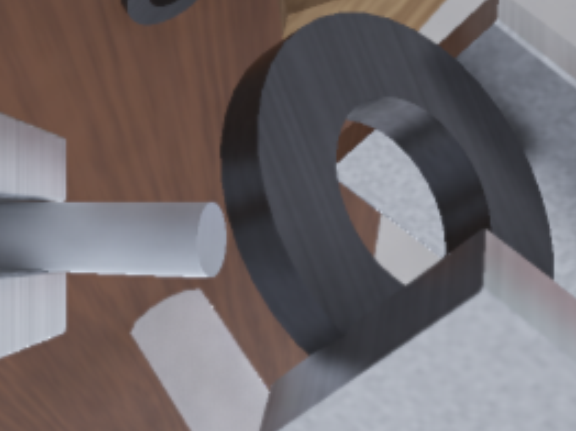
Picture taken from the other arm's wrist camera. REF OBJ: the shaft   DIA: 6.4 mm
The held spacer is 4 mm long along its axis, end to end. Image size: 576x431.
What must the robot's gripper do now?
Tilt the held spacer's rear end 20° down in the image and 27° farther from the camera, pivoting on its leading end. Then slide it straight on.
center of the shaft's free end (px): [212, 239]
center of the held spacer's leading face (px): [372, 213]
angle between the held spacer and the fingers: 82°
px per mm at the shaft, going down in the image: 11.7
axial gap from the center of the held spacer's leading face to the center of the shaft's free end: 13.6 mm
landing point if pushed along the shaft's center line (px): [206, 213]
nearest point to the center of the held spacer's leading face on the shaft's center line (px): [375, 242]
